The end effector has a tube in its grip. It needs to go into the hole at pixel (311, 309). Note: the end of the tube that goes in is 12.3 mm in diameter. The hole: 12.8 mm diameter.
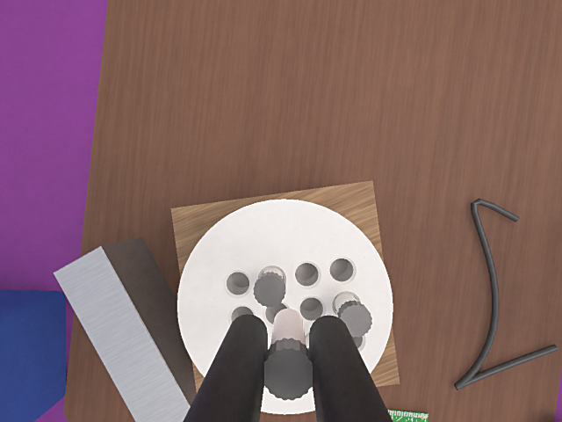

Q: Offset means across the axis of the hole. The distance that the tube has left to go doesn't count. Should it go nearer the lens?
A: No
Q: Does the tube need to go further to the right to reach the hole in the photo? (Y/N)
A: Y
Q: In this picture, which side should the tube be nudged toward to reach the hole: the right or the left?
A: It should be nudged toward the right.
